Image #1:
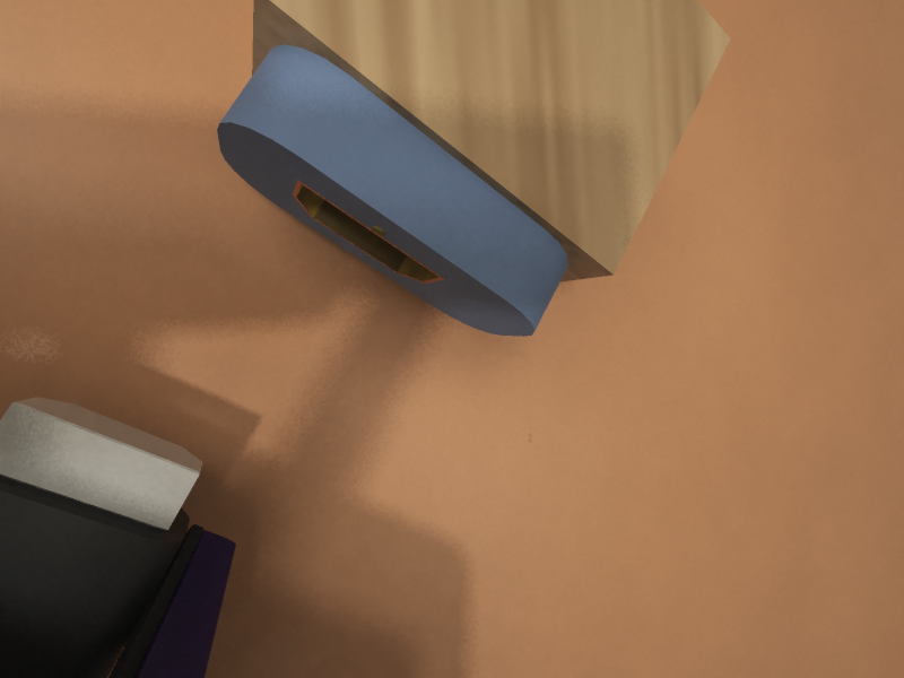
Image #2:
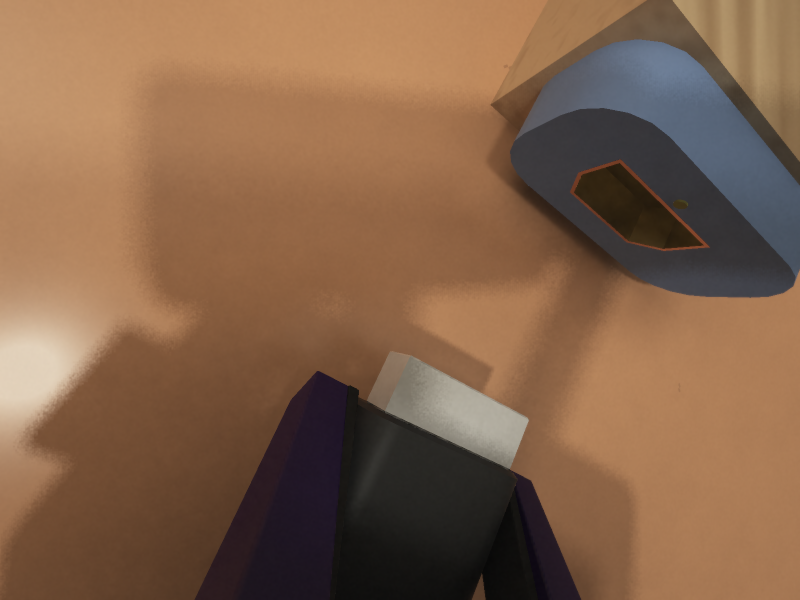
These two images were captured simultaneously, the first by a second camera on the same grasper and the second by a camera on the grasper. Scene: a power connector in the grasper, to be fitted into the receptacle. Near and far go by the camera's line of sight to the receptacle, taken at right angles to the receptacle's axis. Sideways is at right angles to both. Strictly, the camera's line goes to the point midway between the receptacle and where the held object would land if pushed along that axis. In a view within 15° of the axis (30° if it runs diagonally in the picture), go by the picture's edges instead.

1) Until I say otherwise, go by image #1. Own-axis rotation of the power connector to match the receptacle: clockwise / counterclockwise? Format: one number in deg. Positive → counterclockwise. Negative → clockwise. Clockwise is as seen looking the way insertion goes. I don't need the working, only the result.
0
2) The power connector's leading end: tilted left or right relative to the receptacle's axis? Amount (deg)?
left, 2°
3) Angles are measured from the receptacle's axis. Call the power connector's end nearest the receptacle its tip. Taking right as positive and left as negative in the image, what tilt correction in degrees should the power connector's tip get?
2°
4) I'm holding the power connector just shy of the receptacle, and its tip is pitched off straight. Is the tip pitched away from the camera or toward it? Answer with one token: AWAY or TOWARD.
AWAY
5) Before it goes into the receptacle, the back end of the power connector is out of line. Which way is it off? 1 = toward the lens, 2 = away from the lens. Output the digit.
1
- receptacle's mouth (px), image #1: (365, 239)
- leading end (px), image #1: (122, 432)
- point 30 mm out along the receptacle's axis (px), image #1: (262, 410)
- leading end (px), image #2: (452, 382)
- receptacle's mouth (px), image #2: (630, 212)
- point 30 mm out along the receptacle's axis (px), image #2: (561, 363)
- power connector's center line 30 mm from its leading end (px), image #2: (369, 573)
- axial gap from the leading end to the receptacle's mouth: 41 mm
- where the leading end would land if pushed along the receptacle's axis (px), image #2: (560, 168)
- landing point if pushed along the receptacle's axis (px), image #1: (279, 190)
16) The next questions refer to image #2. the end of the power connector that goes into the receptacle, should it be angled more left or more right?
right
